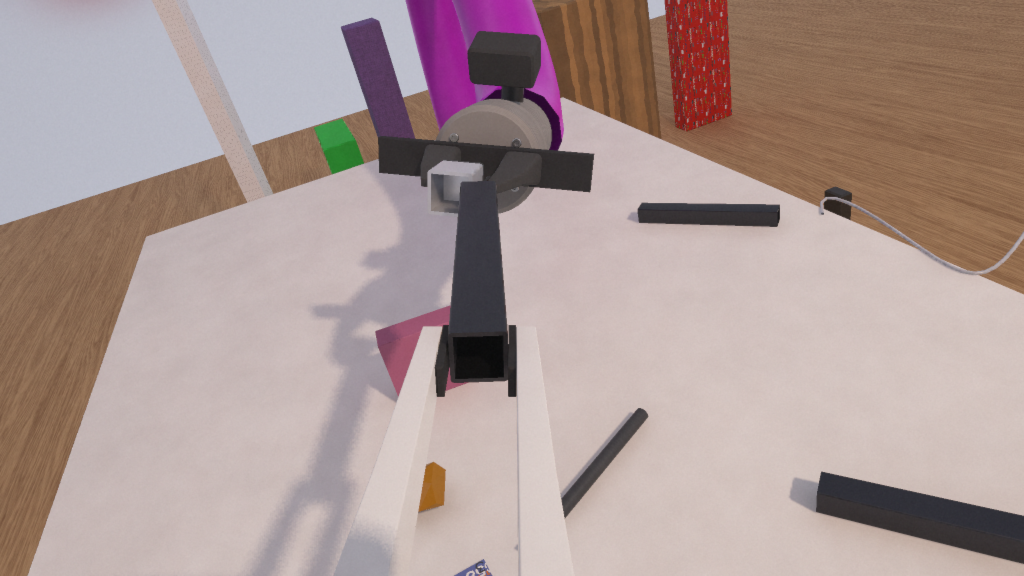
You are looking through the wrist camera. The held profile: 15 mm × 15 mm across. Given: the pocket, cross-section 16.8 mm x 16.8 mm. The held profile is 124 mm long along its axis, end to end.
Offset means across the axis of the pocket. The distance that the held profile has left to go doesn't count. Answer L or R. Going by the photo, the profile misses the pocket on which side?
R
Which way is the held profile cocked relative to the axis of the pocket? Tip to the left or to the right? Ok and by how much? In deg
left, 12.8°
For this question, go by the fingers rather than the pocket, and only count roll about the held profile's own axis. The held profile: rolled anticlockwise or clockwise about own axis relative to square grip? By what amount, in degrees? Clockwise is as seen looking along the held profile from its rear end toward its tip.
anticlockwise, 0.5°
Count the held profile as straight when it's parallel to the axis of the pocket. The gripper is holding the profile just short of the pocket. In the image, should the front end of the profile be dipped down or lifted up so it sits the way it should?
down
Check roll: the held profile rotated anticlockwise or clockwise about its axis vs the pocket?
anticlockwise
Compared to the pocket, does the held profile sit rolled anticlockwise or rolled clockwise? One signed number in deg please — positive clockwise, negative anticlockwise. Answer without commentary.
-3.1
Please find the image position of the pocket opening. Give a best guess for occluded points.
(449, 194)
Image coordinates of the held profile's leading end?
(478, 198)
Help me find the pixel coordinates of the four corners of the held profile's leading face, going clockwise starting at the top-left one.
(460, 181), (496, 180), (496, 214), (461, 215)
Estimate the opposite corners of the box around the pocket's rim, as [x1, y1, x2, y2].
[431, 173, 468, 214]
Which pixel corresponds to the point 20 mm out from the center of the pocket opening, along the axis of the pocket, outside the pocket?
(436, 206)
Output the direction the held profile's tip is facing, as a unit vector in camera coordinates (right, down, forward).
[-0.05, -0.45, 0.89]
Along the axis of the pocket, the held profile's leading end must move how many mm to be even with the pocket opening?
5.8 mm
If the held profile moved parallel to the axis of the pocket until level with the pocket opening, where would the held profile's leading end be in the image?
(481, 194)
